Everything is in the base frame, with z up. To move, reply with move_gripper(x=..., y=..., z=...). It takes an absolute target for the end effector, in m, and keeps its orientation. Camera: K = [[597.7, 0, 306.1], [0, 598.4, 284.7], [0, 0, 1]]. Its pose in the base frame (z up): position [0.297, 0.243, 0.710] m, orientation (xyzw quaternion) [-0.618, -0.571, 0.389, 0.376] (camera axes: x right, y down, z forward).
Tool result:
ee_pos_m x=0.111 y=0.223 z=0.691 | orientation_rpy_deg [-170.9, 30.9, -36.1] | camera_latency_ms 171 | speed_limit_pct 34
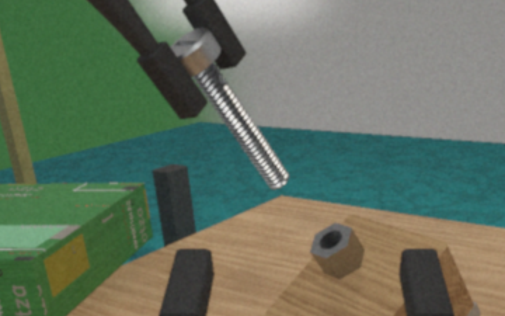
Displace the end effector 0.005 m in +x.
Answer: move_gripper(x=0.116, y=0.223, z=0.691)

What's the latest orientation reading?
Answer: [-170.9, 30.9, -36.1]
